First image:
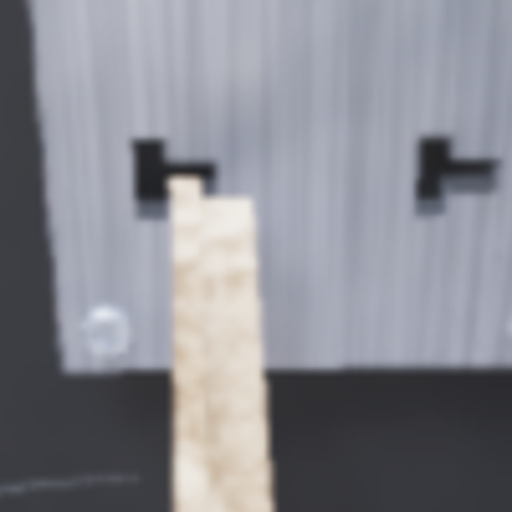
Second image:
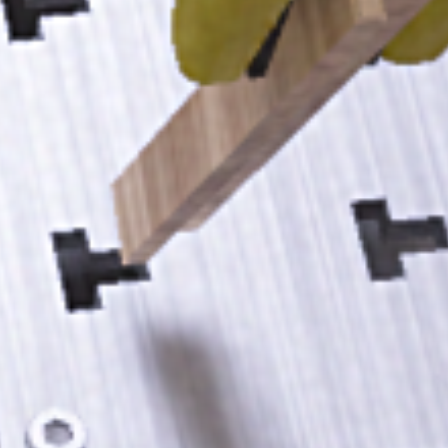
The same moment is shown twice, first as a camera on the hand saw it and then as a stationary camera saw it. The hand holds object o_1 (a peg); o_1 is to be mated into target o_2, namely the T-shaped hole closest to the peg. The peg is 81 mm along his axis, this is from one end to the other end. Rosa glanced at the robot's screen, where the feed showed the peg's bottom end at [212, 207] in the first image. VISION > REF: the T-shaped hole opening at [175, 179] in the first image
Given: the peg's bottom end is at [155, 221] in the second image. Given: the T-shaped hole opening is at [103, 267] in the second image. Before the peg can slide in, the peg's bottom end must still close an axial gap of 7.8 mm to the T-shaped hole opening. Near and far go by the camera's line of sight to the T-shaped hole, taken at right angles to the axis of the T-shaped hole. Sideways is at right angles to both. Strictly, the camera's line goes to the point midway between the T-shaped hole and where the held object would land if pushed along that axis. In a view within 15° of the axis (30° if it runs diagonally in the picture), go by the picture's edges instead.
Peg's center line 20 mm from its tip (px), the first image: [217, 347]
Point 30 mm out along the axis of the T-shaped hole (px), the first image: [168, 317]
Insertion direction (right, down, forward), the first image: [-0.02, -0.62, 0.78]
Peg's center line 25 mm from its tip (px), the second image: [219, 154]
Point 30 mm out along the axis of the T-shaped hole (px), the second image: [153, 113]
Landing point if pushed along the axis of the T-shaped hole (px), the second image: [141, 260]
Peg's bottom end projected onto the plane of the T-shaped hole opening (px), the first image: [212, 175]

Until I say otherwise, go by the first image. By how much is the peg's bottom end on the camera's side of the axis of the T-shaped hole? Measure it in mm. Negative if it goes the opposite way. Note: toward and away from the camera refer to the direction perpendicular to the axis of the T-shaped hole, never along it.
0.6

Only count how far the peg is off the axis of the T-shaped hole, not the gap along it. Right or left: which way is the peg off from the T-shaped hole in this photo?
It's off to the right.

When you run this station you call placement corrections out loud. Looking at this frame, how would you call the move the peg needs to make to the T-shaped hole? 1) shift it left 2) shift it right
1

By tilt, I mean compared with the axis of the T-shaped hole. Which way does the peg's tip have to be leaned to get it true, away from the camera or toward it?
Away

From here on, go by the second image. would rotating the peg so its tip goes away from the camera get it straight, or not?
no

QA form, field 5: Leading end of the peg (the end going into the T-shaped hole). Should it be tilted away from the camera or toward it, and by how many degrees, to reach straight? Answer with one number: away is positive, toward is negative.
-12°
